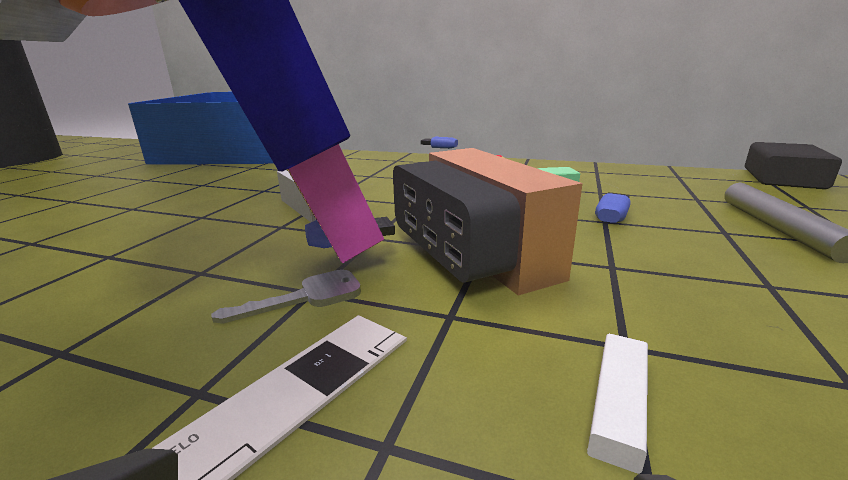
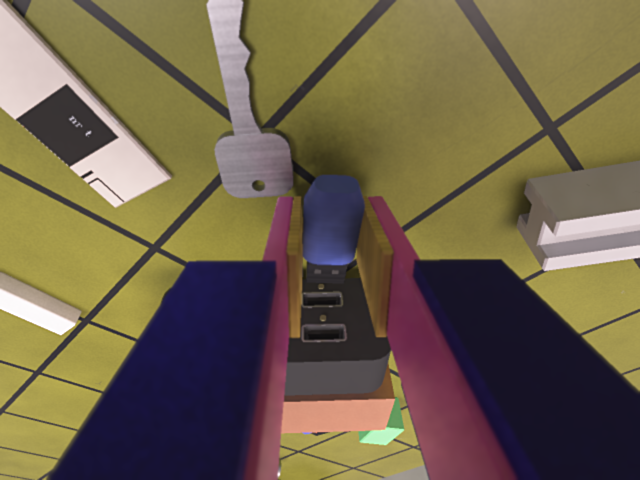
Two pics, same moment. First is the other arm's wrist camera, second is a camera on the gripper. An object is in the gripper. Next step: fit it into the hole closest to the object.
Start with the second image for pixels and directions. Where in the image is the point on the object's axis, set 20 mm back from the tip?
x=330, y=233
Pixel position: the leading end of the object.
x=324, y=277
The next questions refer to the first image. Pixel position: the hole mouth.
x=410, y=220
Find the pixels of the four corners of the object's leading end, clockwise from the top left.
x=387, y=216, x=395, y=225, x=395, y=234, x=387, y=225
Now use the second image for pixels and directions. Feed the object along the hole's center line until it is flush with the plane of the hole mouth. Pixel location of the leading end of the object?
x=324, y=296
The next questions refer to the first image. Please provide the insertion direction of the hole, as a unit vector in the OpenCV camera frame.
[0.91, -0.18, 0.38]
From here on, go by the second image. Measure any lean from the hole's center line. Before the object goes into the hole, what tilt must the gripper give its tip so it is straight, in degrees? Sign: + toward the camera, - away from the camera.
+2.3°
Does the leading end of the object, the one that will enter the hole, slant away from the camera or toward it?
away
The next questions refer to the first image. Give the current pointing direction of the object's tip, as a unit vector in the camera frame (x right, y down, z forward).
[0.93, -0.12, 0.35]
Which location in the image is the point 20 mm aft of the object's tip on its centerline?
x=347, y=230
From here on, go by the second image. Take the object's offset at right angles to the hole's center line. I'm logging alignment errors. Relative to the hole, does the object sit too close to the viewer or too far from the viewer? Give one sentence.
It sits too far from the viewer.
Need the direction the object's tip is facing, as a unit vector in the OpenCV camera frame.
[-0.06, 0.70, 0.71]
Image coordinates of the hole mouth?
x=321, y=299
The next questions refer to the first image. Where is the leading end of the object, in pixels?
x=391, y=225
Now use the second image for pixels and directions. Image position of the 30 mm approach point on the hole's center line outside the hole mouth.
x=323, y=232
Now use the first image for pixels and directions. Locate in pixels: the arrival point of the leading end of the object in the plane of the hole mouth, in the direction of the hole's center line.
x=409, y=221
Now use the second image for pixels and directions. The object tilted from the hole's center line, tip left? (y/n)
Yes
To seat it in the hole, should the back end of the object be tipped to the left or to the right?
left
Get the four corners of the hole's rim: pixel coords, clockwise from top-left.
x=302, y=293, x=340, y=292, x=341, y=305, x=302, y=306
